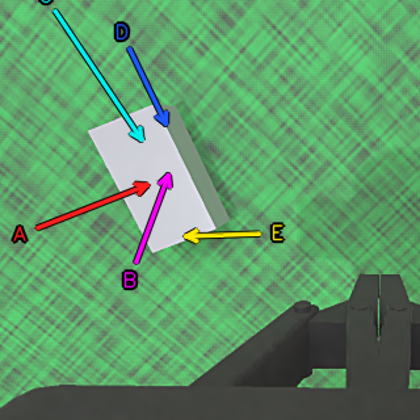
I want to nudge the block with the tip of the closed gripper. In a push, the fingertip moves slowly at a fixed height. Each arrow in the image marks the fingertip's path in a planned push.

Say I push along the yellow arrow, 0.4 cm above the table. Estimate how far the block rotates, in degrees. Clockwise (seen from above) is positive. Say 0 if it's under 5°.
36
